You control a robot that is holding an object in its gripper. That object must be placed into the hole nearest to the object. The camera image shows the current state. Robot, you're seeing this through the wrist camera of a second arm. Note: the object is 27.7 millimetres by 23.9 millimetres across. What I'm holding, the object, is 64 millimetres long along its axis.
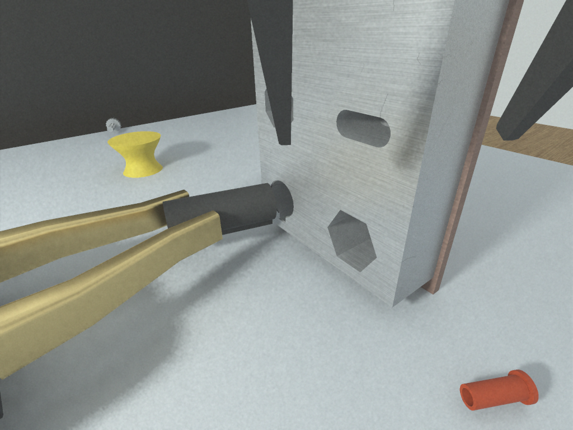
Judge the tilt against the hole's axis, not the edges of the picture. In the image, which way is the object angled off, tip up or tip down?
Tip down

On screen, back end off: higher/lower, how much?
Higher, 8°

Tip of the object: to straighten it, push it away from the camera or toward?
Away

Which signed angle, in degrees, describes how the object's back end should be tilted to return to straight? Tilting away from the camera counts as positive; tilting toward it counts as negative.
-12°

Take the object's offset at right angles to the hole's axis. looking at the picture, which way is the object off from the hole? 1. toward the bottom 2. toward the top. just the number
2

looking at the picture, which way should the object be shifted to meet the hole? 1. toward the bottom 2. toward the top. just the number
1

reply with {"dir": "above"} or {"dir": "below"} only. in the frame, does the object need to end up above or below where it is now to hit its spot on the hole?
{"dir": "below"}

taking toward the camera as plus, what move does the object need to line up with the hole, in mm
+4.1 mm
